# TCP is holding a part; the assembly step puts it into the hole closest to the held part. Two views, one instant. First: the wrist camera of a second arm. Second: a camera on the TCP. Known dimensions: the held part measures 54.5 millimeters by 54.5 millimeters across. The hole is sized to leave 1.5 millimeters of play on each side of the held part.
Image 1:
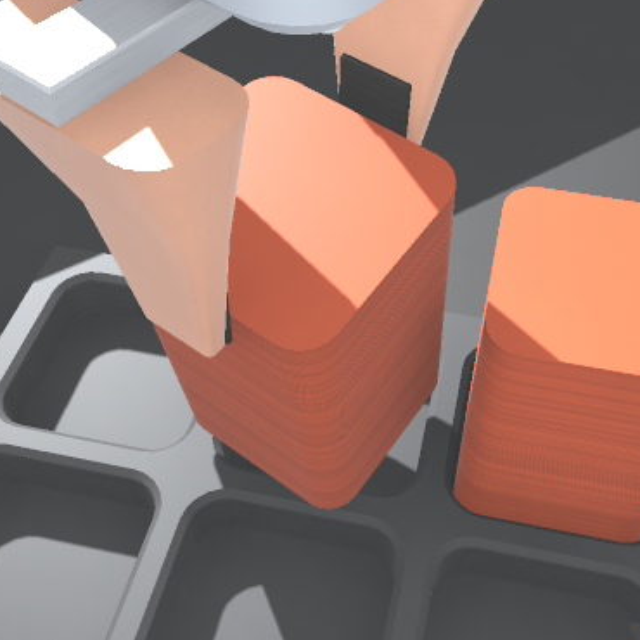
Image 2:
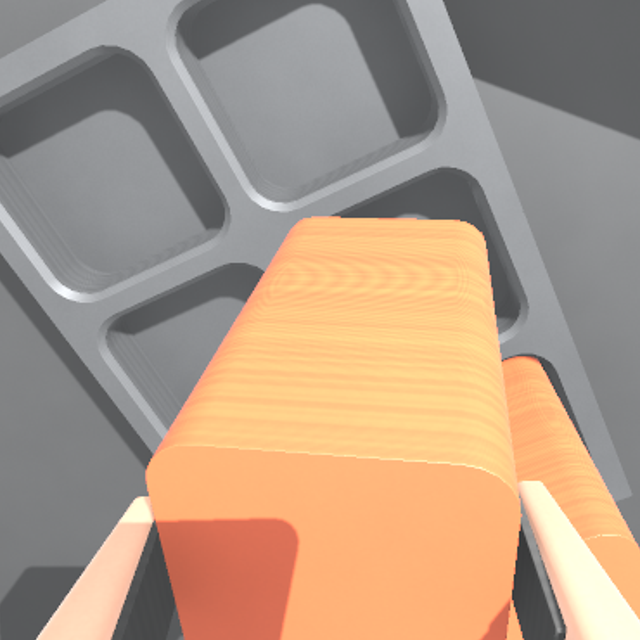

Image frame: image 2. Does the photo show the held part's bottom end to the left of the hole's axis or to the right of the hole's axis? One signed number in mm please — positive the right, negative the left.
-8.3
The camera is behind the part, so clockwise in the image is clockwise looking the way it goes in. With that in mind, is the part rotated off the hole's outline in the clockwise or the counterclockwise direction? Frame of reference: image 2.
It's rotated off in the clockwise direction.
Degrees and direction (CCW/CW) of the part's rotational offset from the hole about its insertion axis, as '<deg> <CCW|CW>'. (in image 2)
24 CW
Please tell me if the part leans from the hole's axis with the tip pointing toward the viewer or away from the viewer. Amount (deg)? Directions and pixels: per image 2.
toward, 2°
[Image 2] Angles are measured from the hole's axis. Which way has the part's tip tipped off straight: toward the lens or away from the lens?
Toward the lens, by 2°.
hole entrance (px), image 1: (333, 394)
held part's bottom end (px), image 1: (316, 390)
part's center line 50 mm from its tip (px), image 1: (301, 297)
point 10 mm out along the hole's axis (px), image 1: (332, 374)
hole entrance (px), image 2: (410, 286)
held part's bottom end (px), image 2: (385, 307)
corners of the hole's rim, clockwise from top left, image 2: (282, 244), (464, 162), (531, 325), (365, 392)
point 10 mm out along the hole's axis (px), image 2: (413, 301)
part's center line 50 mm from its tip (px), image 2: (363, 425)
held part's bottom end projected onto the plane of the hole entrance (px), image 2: (383, 289)
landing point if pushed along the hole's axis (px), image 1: (317, 414)
